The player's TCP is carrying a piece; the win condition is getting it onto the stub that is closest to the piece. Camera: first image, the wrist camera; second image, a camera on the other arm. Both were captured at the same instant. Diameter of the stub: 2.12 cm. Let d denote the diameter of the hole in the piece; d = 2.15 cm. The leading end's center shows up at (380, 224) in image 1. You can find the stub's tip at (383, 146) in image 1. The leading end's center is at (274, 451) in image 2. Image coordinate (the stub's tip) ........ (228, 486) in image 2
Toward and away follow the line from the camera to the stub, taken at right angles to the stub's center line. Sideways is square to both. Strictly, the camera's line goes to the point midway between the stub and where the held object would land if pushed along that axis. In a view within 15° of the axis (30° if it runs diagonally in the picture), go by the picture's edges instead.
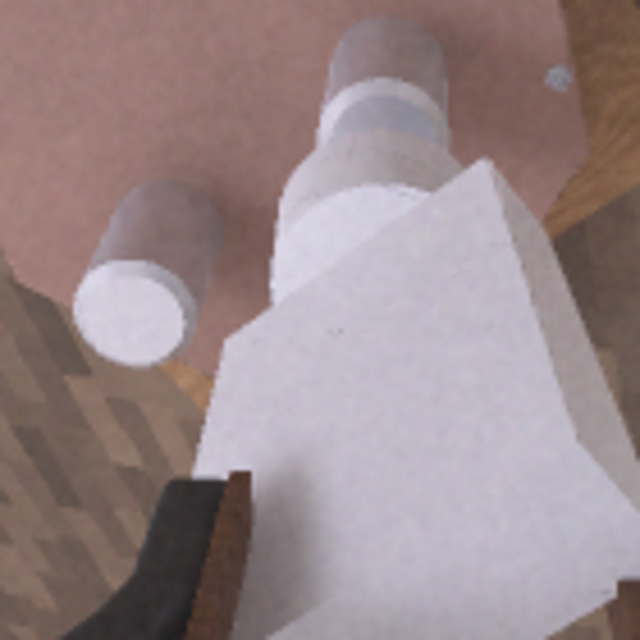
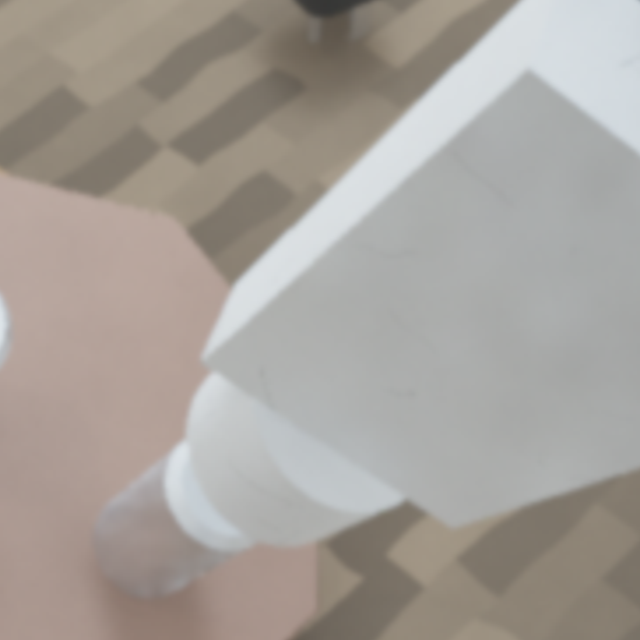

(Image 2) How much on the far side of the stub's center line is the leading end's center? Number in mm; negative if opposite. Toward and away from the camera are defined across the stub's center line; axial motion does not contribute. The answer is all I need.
-4
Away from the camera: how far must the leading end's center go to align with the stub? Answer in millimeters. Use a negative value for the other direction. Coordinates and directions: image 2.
+4
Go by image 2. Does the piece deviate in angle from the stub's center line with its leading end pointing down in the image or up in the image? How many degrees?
3 degrees up
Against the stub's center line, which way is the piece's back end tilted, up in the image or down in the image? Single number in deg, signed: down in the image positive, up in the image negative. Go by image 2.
+3
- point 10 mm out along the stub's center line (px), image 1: (381, 170)
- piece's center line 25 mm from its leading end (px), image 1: (383, 305)
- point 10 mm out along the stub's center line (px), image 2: (255, 467)
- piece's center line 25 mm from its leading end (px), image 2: (366, 396)
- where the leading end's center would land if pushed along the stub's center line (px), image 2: (212, 494)
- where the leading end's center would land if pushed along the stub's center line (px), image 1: (384, 166)
